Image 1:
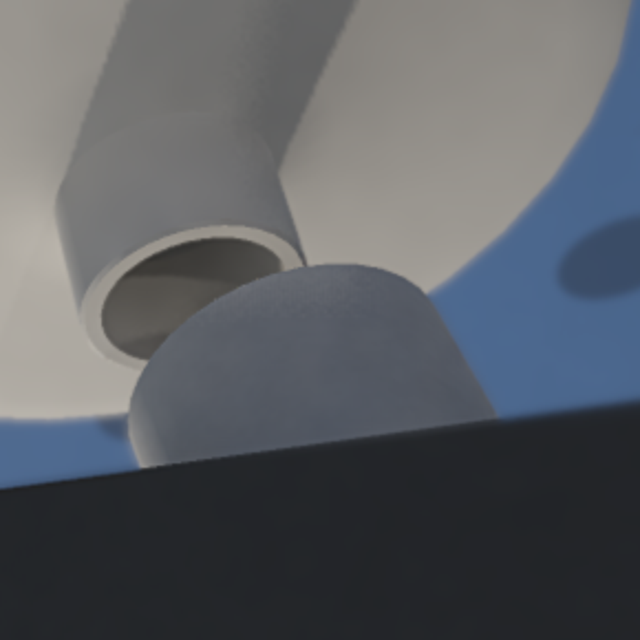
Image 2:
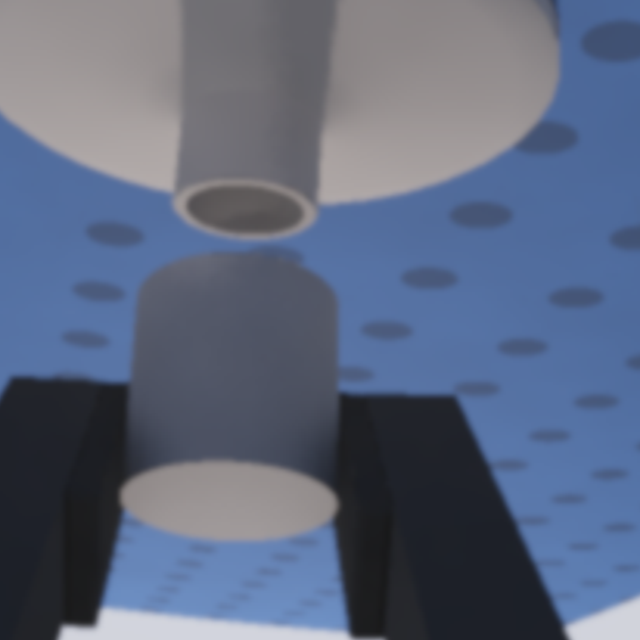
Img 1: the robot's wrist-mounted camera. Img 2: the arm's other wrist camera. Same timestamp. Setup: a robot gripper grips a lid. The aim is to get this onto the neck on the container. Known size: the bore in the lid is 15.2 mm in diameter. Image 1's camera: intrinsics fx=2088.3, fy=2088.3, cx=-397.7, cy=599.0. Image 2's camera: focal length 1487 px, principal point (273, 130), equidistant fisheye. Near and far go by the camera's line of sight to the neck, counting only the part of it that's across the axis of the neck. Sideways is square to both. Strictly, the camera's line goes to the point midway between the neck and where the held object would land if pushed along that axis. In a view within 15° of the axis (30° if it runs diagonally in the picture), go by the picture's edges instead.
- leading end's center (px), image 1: (283, 384)
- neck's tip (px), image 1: (194, 302)
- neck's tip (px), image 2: (245, 210)
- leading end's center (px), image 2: (237, 302)
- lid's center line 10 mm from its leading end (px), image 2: (233, 403)
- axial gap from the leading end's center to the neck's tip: 11.8 mm
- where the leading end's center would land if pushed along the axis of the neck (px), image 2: (247, 183)
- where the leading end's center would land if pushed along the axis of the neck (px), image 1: (236, 233)
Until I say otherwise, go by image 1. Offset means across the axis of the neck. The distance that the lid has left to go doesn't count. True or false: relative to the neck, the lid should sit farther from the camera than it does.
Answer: True
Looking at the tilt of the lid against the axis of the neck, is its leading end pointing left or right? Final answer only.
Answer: left
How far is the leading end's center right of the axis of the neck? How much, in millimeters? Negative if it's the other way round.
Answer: 3.5
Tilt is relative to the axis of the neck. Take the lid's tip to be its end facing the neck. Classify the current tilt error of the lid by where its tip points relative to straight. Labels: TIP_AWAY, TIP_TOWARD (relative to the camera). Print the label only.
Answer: TIP_AWAY
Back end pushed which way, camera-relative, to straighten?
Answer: Away from the camera.
